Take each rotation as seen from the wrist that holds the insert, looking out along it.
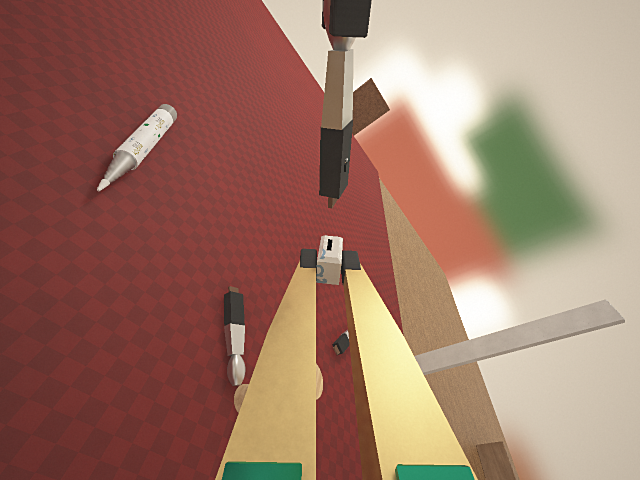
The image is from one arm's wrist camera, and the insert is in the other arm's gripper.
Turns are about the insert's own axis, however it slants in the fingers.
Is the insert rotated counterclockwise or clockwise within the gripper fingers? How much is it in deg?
clockwise, 25.0°

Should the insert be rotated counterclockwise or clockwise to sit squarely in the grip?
counterclockwise

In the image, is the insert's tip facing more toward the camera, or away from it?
away
